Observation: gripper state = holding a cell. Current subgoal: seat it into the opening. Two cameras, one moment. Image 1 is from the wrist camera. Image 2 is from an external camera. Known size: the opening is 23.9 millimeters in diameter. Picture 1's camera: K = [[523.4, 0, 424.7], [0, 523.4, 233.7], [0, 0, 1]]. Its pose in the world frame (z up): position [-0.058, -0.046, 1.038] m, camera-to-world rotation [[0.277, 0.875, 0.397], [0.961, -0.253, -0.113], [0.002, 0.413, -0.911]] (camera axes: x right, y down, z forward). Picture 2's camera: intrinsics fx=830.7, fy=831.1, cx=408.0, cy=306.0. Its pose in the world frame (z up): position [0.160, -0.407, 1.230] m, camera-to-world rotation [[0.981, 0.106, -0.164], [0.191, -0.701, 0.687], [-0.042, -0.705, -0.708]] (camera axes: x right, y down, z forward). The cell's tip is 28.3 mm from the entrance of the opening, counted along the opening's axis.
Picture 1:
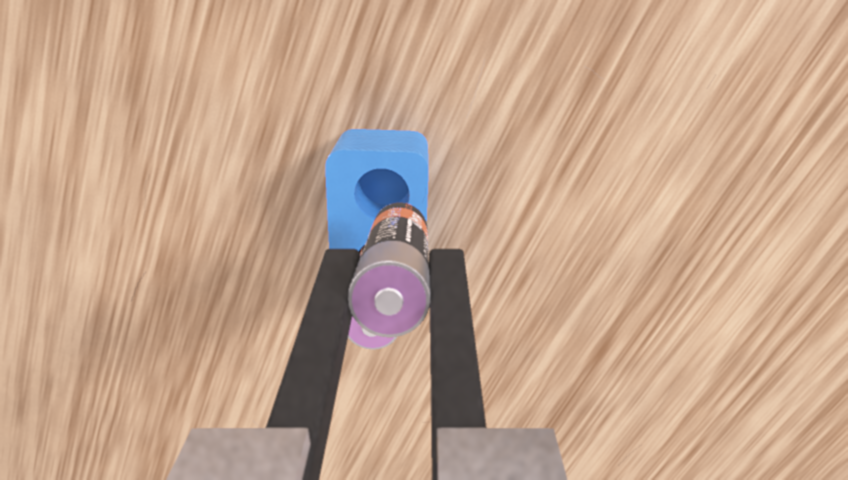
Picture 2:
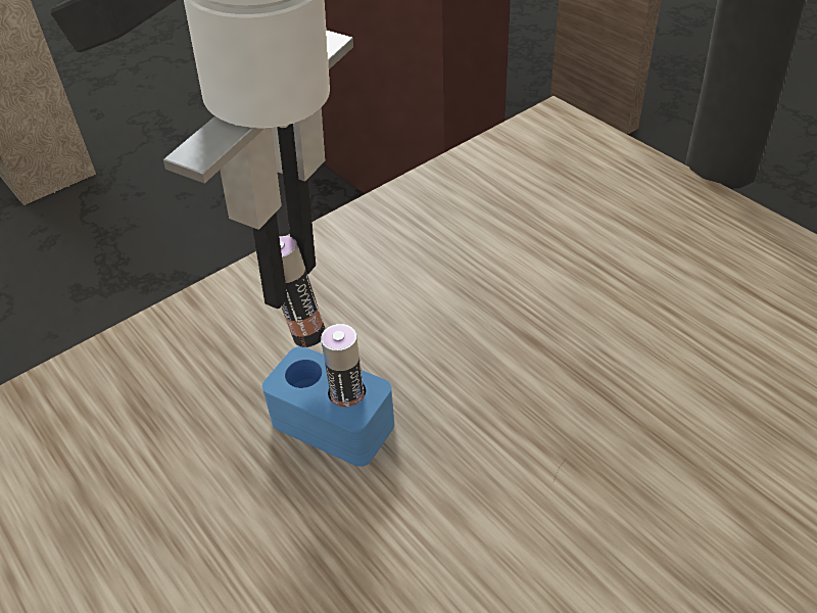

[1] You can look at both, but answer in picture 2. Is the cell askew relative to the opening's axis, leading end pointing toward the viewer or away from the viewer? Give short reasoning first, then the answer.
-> If it were straight, the cell would be seen about 44° from end-on
It's seen about 50° from end-on
Its tail end leans 50 - 44 = 6° away from the viewer, so its leading end points toward the viewer
Answer: Toward
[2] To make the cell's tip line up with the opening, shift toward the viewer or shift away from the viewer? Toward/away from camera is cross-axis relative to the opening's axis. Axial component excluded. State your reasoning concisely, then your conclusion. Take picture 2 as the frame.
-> Picture 2: leading end at x=309, y=335, opening at x=303, y=373
Picture 1: leading end at x=400, y=229, opening at x=382, y=195
Let g be the gap along the axis, d the offset away from picture 2's camera, and s the offset to the right in picture 2
s ≈ 8.5 mm
In picture 2 it looks 22.0 mm out along the axis: 0.66 g + 0.75 d - 0.01 s = 22.0
In picture 1 it looks 11.2 mm out along the axis: 0.35 g - 0.75 d + 0.56 s = 11.2
Solving: g = 28.2 mm, d = 4.6 mm
Answer: Toward
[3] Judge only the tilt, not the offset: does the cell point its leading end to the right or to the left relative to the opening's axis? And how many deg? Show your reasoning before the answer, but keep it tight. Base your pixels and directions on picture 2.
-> Leading end at x=309, y=335
50 mm back along its center line: x=288, y=274
If it were straight, that would be at x=299, y=277
The difference has a component of 9.9 px to the left
At about 1.74 px/mm, that's 9.9 / 1.74 = 5.7 mm
Its tail end leans asin(5.7 / 50) = 7° that way, so its leading end points to the right
Answer: 7 degrees right
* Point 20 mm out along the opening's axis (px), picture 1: x=378, y=212
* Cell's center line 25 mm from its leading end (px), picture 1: x=397, y=248
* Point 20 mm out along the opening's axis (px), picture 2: x=299, y=352
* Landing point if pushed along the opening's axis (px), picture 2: x=315, y=365
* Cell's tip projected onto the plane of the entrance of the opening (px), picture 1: x=402, y=202
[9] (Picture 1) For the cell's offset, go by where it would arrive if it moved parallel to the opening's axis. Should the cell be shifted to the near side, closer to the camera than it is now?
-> Yes
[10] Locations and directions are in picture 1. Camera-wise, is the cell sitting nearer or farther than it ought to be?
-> farther
